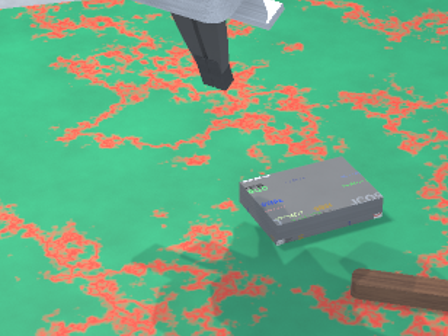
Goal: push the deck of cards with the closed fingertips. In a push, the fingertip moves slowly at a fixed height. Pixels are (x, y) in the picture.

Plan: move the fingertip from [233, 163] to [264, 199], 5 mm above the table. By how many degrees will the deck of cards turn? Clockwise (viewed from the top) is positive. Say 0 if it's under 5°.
-22
